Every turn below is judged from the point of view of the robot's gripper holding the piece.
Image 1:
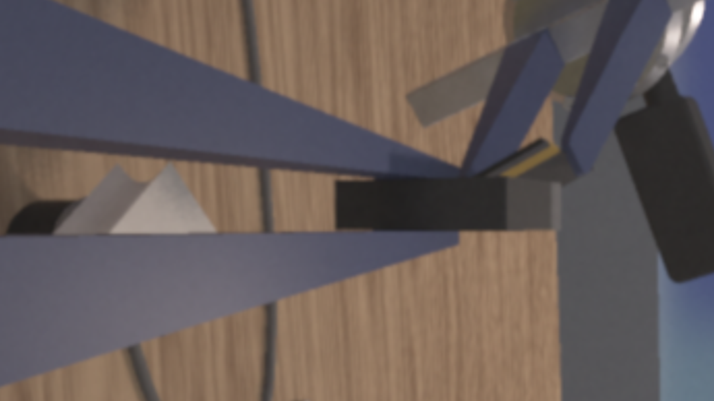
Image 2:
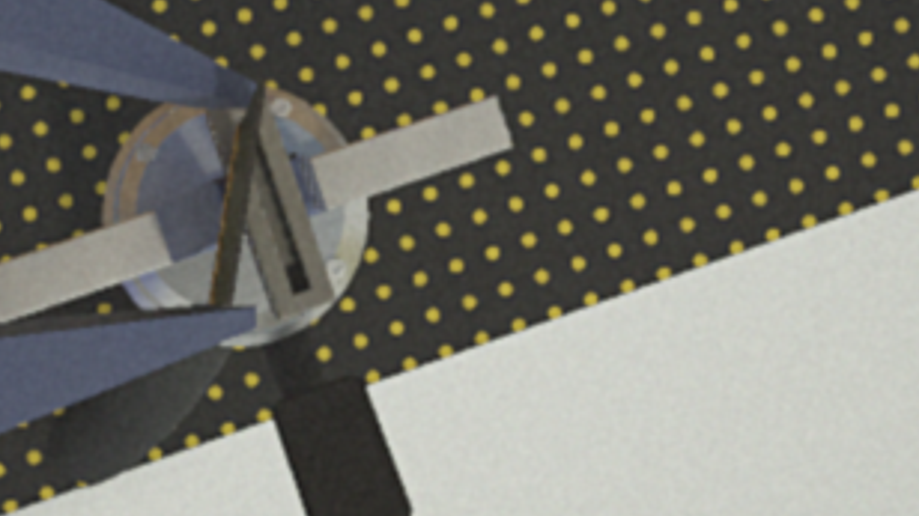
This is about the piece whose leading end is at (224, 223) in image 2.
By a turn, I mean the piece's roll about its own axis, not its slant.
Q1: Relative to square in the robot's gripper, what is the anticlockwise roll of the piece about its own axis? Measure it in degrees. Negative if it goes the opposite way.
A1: -8
